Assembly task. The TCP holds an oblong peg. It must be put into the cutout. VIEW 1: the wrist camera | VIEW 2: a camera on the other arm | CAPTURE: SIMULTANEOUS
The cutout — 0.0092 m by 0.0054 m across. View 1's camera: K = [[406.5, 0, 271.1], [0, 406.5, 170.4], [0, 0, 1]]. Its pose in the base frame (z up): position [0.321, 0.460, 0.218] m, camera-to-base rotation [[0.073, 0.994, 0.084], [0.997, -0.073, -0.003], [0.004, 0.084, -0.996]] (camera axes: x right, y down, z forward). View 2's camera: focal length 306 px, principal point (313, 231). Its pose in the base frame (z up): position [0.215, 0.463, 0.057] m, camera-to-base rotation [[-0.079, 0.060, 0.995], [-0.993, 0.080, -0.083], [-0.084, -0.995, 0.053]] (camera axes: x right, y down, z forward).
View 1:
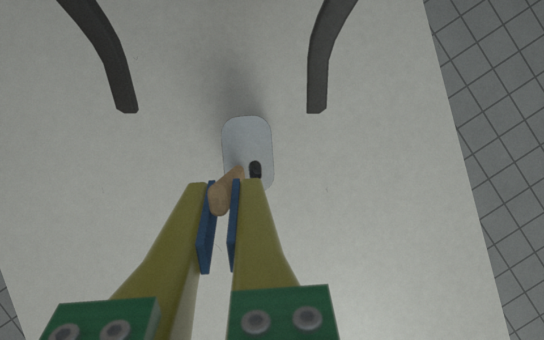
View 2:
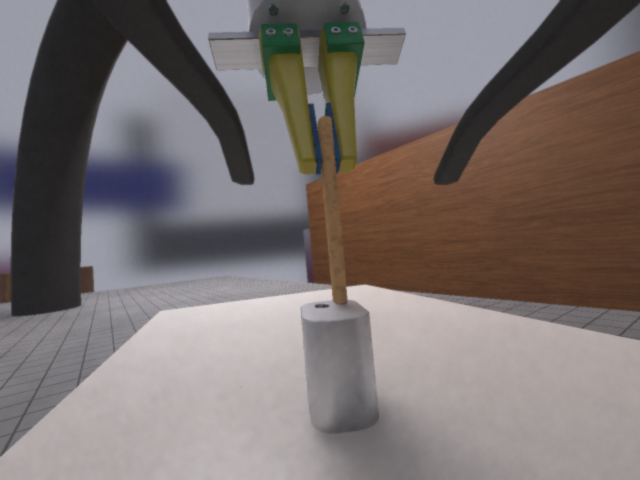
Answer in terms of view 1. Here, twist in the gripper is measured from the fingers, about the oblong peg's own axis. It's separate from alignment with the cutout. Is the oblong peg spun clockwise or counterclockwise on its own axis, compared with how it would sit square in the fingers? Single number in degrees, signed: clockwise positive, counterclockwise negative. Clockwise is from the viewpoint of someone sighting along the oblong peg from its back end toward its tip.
-4

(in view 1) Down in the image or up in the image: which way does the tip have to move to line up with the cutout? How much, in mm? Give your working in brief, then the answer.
Tip at (239, 174), cutout at (255, 170)
Gap along the axis ≈ 0.1 mm
Pushed straight in, it lands at (239, 174)
Its miss has a component of 3.9 px down in the image
Scale that way ≈ 2.2 px/mm
Offset = 3.9 / 2.2 = 1.8 mm
So: up, 1.8 mm

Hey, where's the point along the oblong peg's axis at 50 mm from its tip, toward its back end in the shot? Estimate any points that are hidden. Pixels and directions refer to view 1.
(227, 188)

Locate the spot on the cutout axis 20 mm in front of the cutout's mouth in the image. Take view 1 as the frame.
(253, 175)

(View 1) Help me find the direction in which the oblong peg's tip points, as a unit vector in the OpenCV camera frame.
[0.00, -0.08, 1.00]

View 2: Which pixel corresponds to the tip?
(340, 302)

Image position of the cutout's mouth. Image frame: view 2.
(322, 305)

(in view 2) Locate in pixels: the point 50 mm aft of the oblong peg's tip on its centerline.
(329, 179)

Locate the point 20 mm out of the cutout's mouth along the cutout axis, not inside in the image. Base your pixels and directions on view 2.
(318, 254)

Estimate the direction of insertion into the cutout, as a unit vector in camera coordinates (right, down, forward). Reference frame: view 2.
[0.08, 1.00, -0.05]

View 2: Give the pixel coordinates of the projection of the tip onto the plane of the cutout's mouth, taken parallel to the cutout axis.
(340, 303)
